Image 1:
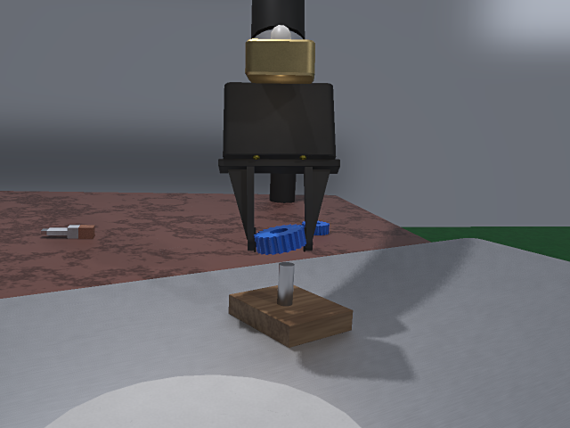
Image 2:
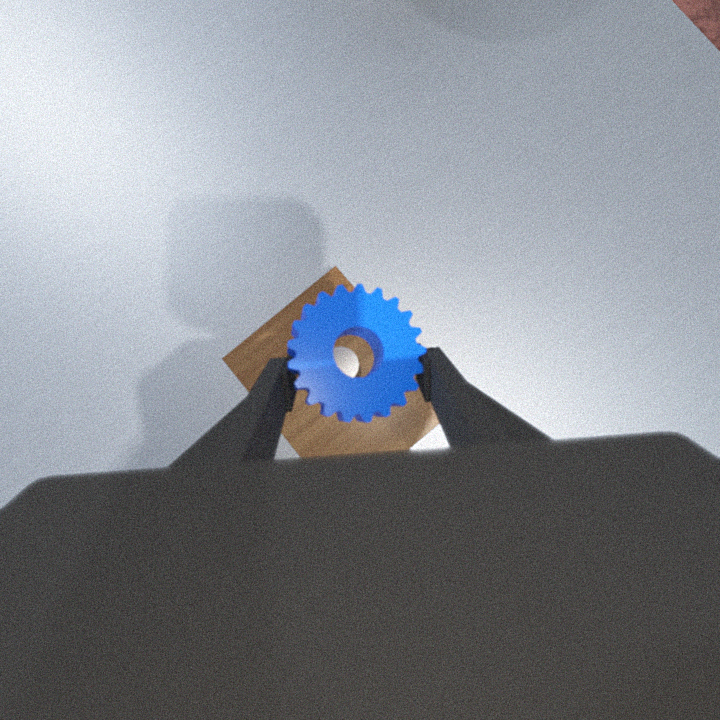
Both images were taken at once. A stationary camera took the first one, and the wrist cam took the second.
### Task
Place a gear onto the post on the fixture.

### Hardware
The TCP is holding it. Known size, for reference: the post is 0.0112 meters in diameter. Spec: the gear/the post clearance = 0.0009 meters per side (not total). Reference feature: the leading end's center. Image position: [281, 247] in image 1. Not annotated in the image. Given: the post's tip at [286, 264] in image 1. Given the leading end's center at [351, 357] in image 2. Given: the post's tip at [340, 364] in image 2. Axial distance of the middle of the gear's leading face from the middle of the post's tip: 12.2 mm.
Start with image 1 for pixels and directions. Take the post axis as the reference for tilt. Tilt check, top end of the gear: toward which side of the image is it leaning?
Left
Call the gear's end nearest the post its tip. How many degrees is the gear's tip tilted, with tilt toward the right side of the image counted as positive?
13°
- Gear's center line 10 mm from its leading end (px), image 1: [279, 233]
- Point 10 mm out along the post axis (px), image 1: [287, 250]
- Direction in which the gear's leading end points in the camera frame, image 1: [0.17, 0.97, 0.18]
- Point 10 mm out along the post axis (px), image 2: [337, 361]
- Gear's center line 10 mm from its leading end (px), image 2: [357, 352]
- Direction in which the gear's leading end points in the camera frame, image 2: [-0.19, 0.12, 0.97]
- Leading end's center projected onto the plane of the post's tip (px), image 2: [353, 362]
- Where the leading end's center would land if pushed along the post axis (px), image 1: [280, 264]
